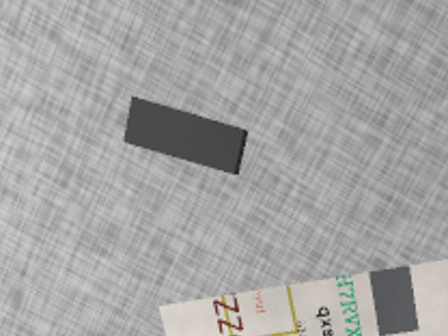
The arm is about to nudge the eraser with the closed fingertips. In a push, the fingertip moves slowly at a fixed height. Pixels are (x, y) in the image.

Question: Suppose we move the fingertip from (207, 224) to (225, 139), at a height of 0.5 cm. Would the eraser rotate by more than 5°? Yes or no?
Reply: Yes
